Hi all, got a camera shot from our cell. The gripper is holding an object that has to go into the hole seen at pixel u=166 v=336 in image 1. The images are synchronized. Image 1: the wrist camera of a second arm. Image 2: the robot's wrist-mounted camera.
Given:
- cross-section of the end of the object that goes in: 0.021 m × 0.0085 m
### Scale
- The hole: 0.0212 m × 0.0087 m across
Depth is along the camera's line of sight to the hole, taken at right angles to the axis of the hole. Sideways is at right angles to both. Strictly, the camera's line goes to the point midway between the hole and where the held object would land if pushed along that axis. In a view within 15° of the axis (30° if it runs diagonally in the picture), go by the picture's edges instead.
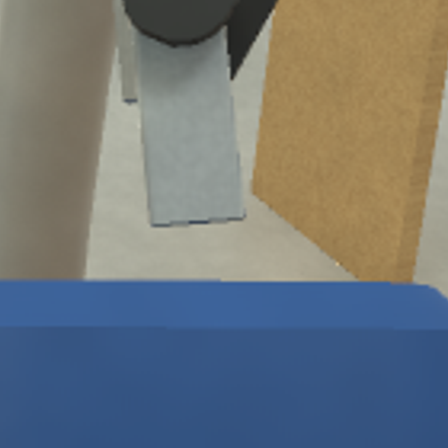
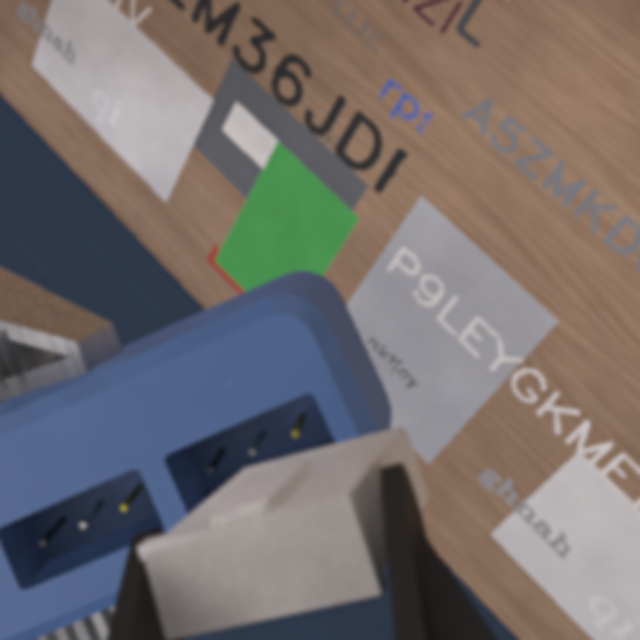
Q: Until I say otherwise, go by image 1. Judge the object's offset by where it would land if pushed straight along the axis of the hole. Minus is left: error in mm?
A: 2.8 mm

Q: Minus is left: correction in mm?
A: -2.8 mm

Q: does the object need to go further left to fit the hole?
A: yes

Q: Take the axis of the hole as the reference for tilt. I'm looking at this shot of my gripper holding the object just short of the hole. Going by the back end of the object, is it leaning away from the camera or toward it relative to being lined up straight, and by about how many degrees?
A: Toward the camera, 12°

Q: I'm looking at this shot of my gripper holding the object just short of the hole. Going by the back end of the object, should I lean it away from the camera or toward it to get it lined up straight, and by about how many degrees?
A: Away from the camera, 12°

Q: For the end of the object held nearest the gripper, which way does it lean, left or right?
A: left

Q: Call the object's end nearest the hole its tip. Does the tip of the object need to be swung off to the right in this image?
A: No.

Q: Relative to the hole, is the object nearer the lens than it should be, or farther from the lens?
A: Farther

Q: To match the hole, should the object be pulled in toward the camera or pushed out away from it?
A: Pulled in

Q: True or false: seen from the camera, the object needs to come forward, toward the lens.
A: True
